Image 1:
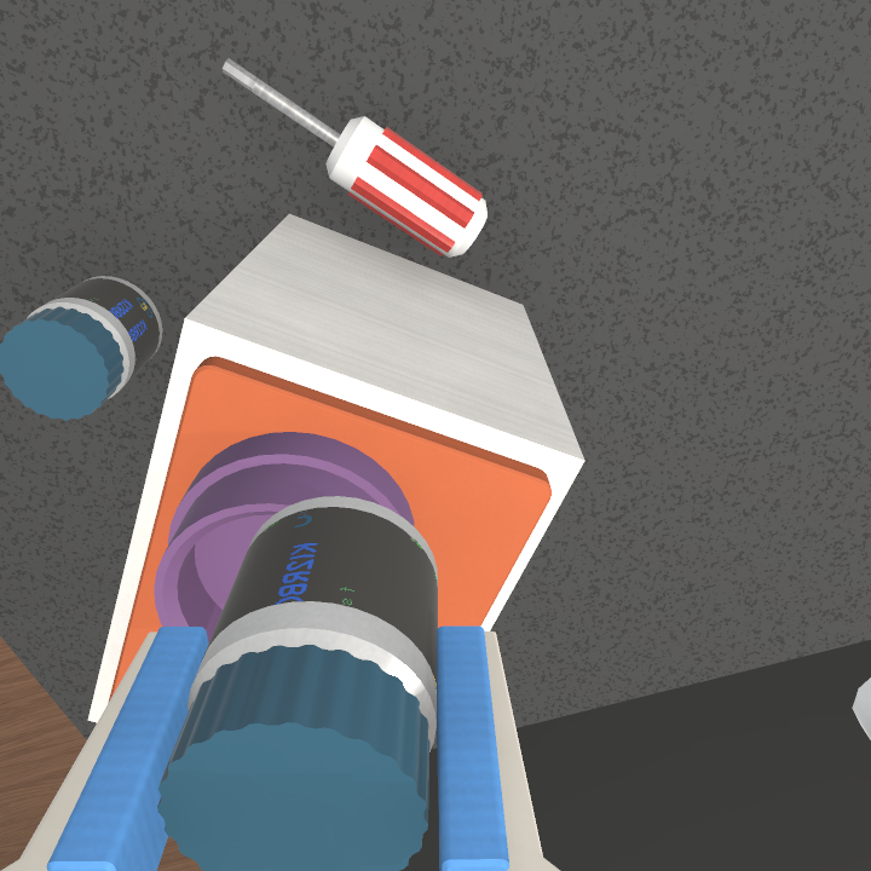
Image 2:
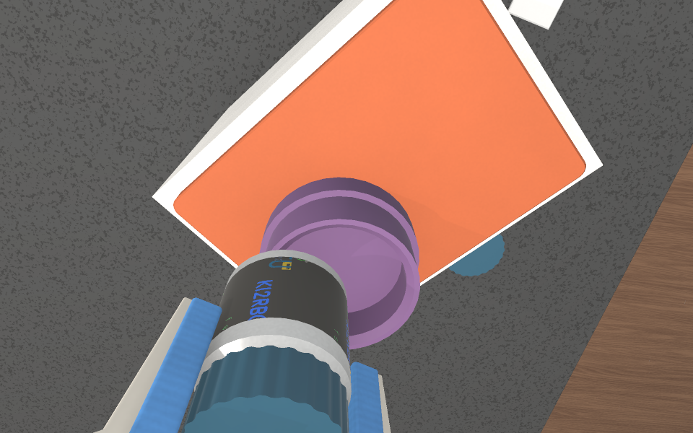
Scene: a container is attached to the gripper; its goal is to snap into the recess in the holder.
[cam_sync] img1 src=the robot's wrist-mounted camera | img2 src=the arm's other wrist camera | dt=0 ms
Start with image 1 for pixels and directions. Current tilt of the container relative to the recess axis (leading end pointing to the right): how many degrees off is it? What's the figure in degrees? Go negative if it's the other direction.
+1
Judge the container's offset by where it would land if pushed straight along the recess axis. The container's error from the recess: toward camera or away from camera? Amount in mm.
Toward camera, 12 mm.
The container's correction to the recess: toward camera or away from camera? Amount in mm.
Away from camera, 12 mm.
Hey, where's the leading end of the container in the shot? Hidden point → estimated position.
[343, 571]
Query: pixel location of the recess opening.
[279, 608]
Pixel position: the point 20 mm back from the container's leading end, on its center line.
[326, 651]
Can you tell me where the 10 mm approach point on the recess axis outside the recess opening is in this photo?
[268, 646]
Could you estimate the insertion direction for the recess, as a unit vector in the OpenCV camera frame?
[0.00, -0.46, 0.89]
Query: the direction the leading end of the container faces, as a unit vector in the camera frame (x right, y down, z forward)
[0.01, -0.46, 0.89]
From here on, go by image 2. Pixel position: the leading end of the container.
[286, 296]
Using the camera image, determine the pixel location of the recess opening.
[339, 290]
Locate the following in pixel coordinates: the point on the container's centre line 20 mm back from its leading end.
[279, 347]
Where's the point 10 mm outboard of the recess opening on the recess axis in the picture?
[339, 313]
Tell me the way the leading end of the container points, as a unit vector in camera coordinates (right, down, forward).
[-0.03, -0.47, 0.88]
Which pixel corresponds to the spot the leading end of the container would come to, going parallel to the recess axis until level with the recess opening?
[287, 295]
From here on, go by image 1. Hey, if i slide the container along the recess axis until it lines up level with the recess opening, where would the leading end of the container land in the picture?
[343, 570]
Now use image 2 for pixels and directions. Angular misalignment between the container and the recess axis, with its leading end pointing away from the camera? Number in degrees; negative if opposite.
0
